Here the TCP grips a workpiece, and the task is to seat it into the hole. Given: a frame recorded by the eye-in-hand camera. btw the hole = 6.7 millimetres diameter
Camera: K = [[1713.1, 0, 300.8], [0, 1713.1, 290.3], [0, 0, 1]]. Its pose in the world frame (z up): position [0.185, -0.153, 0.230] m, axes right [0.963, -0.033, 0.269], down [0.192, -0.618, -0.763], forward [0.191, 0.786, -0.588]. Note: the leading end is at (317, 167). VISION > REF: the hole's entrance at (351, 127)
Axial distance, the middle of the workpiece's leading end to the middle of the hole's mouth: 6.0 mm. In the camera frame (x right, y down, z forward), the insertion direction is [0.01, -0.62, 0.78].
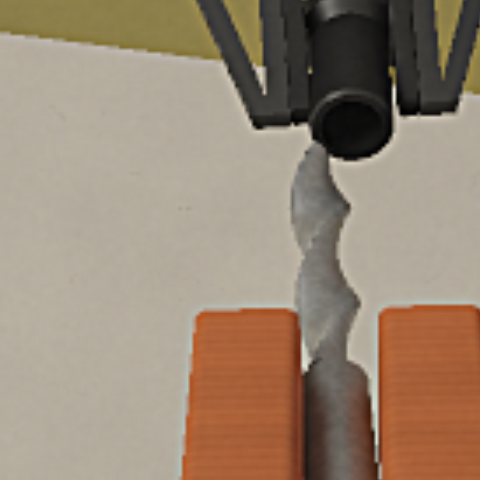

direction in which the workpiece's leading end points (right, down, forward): [-0.04, -0.61, 0.79]
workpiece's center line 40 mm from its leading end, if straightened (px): (317, 430)
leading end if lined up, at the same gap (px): (352, 159)
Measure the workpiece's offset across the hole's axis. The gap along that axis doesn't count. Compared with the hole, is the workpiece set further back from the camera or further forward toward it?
Further back
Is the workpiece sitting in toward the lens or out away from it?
out
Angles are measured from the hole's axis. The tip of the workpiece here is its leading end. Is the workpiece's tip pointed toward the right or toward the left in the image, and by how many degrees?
Toward the left, 3°
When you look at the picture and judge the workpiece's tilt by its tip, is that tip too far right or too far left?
The tip is too far left.
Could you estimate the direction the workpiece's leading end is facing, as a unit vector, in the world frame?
[0.00, 1.00, -0.01]
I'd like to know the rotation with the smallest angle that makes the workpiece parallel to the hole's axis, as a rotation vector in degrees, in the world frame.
[1, 0, -2]
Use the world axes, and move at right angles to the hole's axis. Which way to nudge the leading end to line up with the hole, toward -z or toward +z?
+z
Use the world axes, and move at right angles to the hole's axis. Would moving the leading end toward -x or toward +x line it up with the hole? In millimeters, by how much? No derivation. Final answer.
+x, 3 mm
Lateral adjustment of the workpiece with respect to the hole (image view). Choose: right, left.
Right
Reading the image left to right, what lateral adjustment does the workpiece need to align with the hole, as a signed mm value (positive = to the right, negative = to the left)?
+4 mm
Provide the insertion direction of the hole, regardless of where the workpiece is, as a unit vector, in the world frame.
[0.04, 1.00, 0.02]
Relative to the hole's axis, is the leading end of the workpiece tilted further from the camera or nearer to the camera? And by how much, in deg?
further, 1°
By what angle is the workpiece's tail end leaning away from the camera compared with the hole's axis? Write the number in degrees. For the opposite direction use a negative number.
-1
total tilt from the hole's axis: 3°
